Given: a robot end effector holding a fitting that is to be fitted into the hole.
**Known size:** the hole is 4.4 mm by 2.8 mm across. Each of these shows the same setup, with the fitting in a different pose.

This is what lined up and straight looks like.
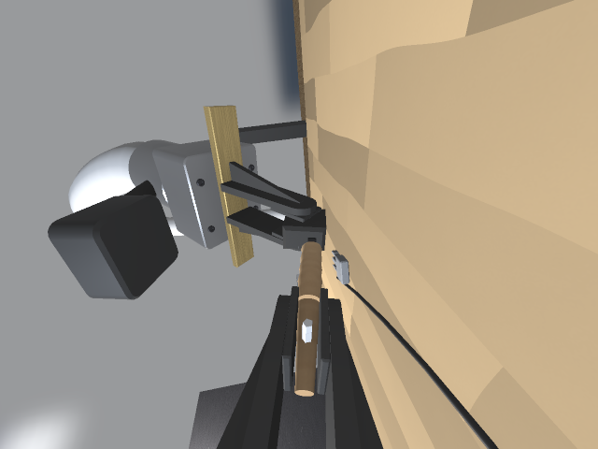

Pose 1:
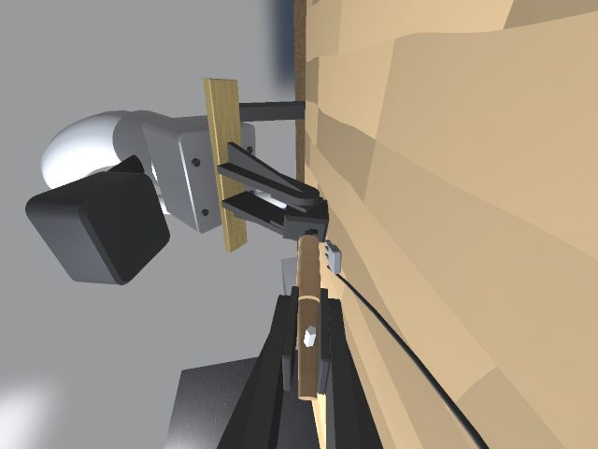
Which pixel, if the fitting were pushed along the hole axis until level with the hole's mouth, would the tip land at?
[308, 230]
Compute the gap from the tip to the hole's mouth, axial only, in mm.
0 mm

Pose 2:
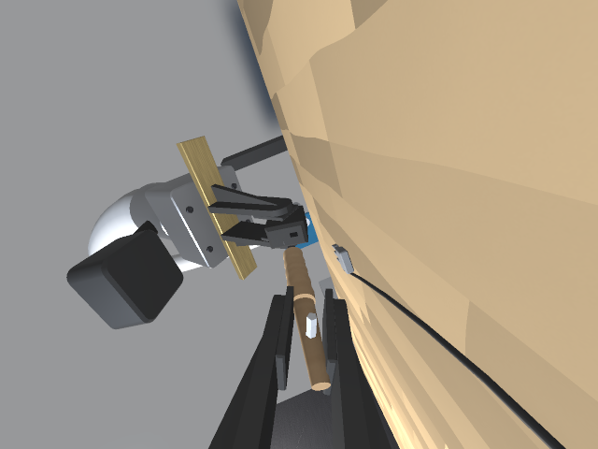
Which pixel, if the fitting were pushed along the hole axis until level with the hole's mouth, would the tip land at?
[291, 236]
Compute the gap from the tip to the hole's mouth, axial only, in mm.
10 mm
